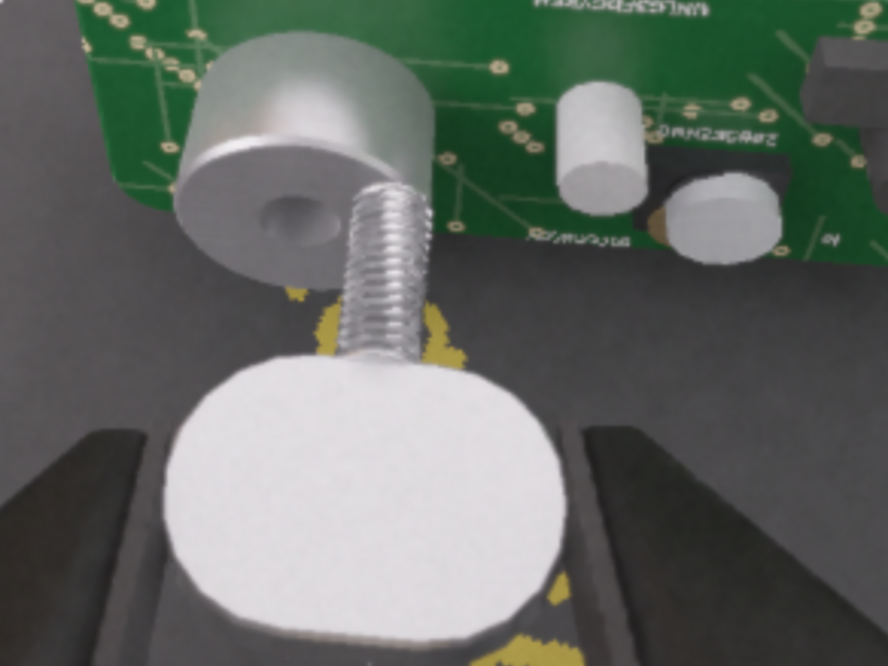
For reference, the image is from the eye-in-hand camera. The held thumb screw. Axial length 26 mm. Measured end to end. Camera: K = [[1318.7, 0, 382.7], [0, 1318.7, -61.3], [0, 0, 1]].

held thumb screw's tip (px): (392, 205)
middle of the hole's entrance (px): (299, 221)
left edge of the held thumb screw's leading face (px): (353, 200)
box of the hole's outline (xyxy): [258, 196, 340, 245]
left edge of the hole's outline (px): (257, 216)
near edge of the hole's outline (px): (301, 196)
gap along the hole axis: 1.8 mm
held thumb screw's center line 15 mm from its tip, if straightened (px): (370, 435)
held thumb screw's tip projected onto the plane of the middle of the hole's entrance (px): (394, 182)
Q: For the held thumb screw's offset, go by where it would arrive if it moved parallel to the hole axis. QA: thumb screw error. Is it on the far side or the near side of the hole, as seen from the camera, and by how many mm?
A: Near side, 5.5 mm
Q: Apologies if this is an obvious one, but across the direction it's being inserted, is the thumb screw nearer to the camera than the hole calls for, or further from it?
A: nearer
